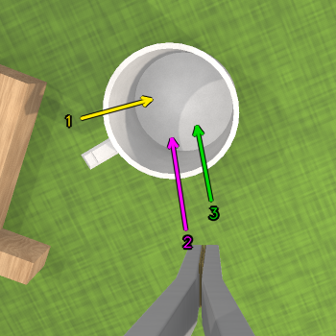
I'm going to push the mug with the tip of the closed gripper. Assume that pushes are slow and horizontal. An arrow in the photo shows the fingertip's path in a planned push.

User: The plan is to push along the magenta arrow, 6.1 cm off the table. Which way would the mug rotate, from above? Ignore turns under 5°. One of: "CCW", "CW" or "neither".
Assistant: neither
